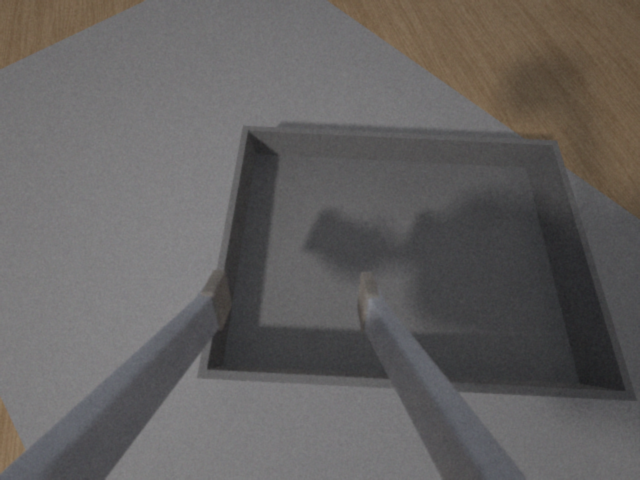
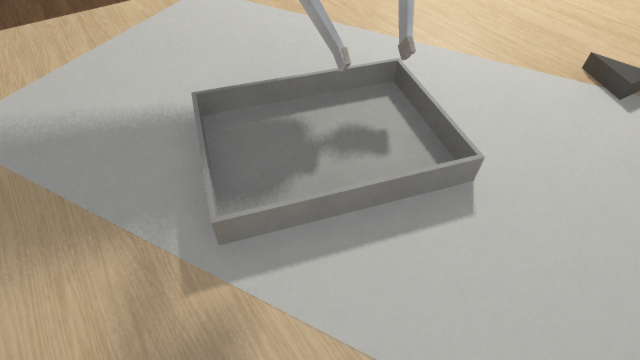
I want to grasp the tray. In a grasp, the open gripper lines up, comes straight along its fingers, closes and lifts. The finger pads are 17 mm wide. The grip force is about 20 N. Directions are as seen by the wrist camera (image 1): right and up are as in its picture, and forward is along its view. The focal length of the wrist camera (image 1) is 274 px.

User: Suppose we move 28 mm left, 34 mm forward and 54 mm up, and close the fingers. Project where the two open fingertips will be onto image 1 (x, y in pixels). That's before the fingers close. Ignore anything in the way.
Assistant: (198, 182) and (300, 183)

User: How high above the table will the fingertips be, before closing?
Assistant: 40 mm

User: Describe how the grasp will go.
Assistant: The fingers miss it, and close on air.
